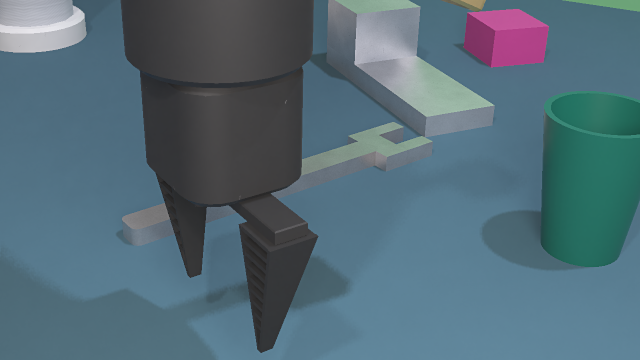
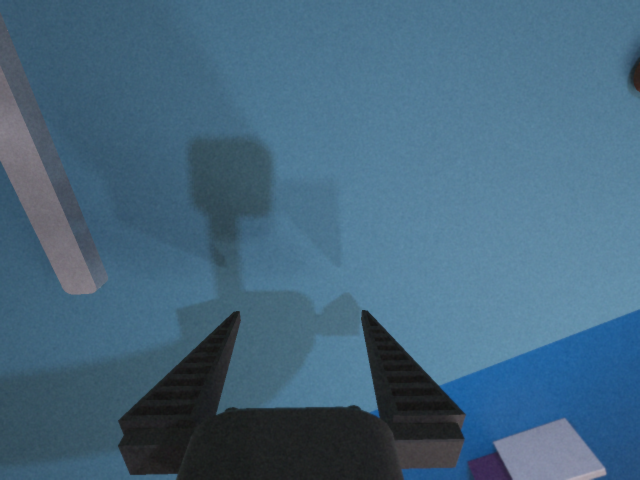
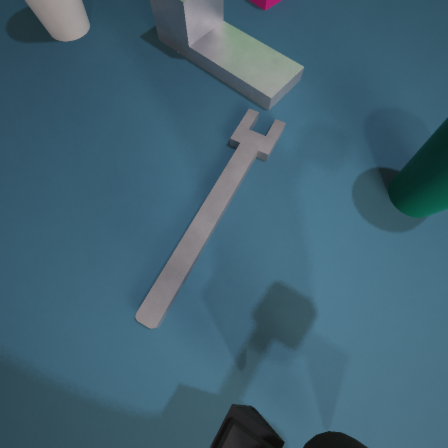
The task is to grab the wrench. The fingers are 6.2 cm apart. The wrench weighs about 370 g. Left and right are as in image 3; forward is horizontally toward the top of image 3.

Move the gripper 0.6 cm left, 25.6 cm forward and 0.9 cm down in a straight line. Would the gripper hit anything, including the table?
No
